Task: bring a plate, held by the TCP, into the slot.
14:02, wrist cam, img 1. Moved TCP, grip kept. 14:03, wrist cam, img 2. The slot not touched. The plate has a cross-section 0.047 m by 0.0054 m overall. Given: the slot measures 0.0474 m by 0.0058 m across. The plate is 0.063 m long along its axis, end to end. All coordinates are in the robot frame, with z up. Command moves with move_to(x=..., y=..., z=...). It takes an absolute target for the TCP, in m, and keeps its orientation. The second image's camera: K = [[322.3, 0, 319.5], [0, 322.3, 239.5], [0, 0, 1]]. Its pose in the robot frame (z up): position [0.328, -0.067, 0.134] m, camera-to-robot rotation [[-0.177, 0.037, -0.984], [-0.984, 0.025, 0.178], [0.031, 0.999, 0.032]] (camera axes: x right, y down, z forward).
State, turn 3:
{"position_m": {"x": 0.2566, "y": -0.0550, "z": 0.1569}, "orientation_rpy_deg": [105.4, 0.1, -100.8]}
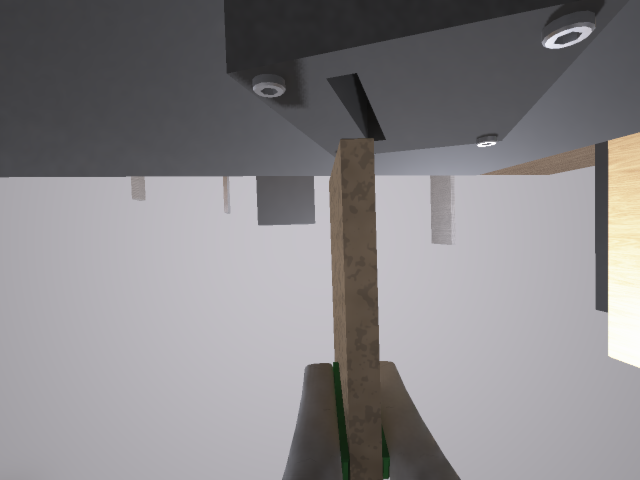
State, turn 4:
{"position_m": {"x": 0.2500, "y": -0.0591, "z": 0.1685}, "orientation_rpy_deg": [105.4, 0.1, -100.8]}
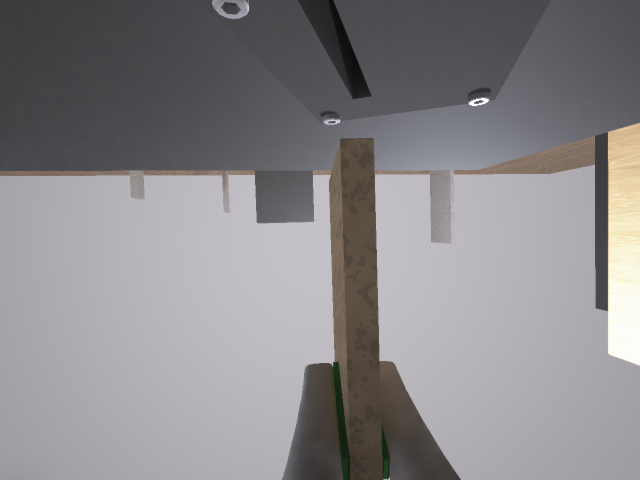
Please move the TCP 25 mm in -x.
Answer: move_to(x=0.2250, y=-0.0591, z=0.1685)
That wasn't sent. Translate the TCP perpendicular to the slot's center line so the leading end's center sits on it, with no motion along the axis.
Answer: move_to(x=0.2488, y=-0.0596, z=0.1685)
